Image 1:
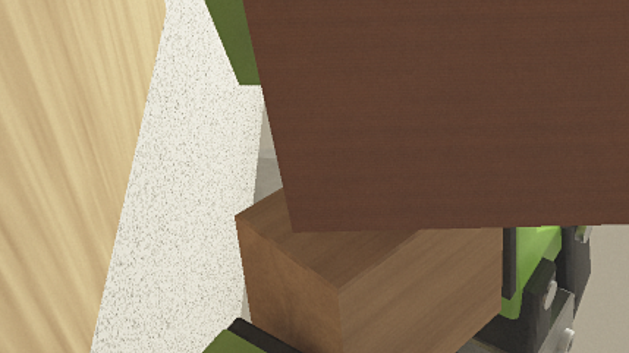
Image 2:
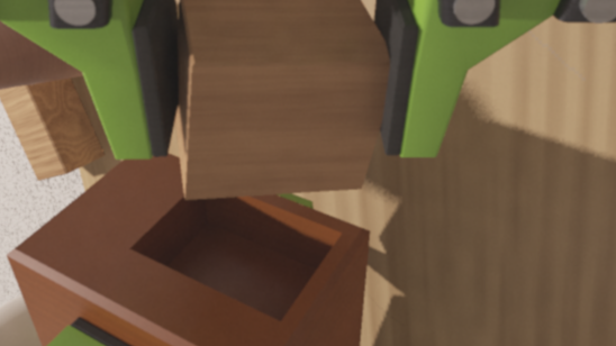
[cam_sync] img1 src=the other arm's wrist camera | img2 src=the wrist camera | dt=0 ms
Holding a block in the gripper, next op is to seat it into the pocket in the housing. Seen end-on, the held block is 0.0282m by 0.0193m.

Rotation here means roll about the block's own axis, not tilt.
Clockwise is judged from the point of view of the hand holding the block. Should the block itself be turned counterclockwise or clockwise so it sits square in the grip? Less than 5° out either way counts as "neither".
clockwise

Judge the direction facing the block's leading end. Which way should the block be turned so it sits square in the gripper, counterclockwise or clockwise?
counterclockwise

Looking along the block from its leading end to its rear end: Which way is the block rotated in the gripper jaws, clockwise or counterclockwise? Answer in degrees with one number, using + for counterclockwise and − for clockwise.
-11.1
